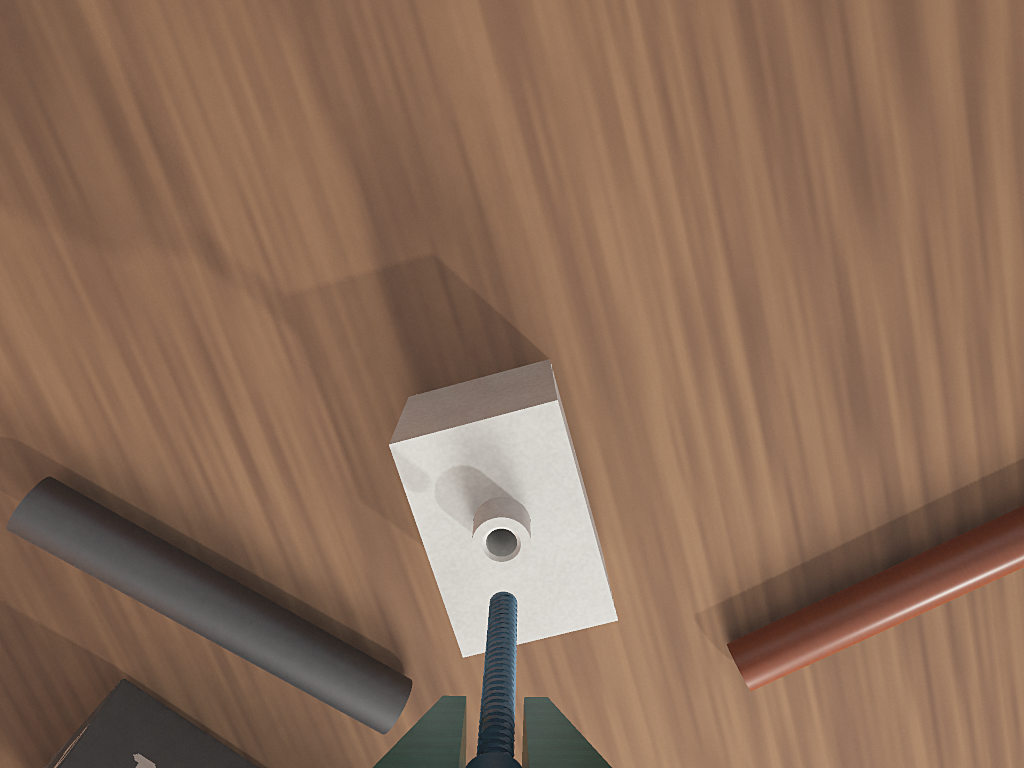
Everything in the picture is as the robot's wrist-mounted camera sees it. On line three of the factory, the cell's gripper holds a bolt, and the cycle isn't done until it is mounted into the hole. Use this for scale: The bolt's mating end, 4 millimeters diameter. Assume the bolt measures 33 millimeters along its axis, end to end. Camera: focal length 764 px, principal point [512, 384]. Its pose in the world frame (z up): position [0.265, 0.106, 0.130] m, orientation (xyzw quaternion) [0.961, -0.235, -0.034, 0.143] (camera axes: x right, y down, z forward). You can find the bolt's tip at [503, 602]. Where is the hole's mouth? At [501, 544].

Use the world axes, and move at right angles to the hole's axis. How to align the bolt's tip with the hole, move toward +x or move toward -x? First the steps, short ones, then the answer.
Move to the right ≈ -0.4 mm, along [0.88, -0.48, 0.00]
Move away from the viewer ≈ -4.6 mm, along [-0.48, -0.88, 0.00]
x: -0.4 × 0.88 + -4.6 × -0.48 = 1.9 mm
=> +x
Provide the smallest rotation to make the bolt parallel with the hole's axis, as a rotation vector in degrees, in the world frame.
[-1, 2, 0]
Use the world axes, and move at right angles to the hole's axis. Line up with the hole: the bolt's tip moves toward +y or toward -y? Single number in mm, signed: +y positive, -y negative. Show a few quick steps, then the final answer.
Move to the right ≈ -0.4 mm, along [0.88, -0.48, 0.00]
Move away from the viewer ≈ -4.6 mm, along [-0.48, -0.88, 0.00]
y: -0.4 × -0.48 + -4.6 × -0.88 = 4.2 mm
=> +4.2
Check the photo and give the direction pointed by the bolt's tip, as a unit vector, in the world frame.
[0.03, 0.01, -1.00]
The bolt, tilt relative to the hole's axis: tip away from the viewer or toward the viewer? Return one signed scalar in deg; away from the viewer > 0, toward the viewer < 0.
-2
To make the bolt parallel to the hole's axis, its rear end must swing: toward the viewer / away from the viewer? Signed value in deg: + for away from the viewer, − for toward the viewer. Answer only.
-2
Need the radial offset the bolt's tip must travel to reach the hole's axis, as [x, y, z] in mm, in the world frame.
[1.8, 4.2, 0.0]
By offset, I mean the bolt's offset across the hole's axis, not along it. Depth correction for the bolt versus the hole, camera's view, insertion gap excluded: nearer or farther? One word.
nearer
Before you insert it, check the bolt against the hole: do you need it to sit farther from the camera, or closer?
Closer
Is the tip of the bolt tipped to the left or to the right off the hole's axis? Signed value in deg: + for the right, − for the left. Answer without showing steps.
+1
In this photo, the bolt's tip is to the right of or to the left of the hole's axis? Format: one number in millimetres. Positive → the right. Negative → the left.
+0.4
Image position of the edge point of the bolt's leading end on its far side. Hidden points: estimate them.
[503, 614]
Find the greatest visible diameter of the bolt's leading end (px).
28 px
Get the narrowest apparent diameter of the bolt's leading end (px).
24 px
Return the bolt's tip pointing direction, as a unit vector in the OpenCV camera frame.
[0.02, -0.32, 0.95]
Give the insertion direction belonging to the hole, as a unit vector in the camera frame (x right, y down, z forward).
[0.00, -0.29, 0.96]
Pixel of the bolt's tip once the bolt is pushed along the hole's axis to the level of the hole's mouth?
[504, 572]
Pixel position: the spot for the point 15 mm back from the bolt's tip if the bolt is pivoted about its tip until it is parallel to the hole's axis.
[502, 674]
